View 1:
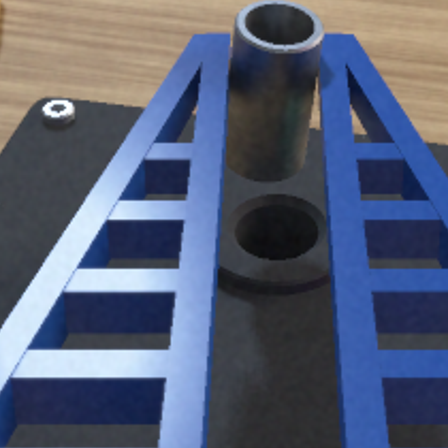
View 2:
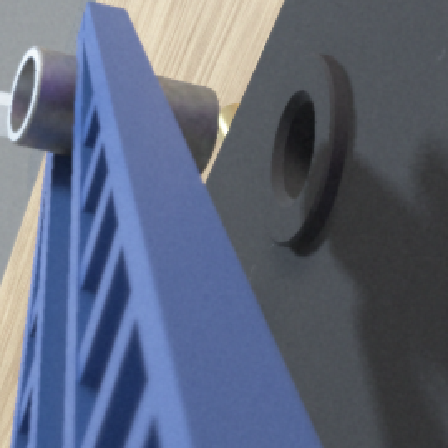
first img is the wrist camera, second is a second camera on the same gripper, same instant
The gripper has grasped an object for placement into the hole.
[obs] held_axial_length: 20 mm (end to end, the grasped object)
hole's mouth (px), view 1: (276, 225)
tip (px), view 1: (263, 153)
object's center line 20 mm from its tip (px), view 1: (279, 24)
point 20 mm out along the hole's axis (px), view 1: (276, 97)
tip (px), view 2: (198, 134)
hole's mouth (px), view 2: (292, 148)
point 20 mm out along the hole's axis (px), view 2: (112, 117)
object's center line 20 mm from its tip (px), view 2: (23, 94)
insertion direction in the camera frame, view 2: [0.97, 0.17, 0.18]
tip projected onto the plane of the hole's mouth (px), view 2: (283, 149)
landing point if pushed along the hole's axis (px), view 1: (263, 213)
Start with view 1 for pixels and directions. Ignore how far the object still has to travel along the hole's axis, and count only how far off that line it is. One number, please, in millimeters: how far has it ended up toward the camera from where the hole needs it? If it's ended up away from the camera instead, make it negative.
-2.5 mm
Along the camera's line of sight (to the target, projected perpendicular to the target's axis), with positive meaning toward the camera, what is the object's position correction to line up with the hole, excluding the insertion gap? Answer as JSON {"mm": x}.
{"mm": 2.5}
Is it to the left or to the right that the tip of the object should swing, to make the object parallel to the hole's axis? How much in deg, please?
right, 6 degrees
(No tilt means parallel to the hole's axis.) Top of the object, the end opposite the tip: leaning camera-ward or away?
Camera-ward
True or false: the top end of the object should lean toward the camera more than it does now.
False
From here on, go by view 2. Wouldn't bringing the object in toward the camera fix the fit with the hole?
Yes
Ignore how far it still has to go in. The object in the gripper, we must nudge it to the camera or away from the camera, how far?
To the camera, 3.0 mm.
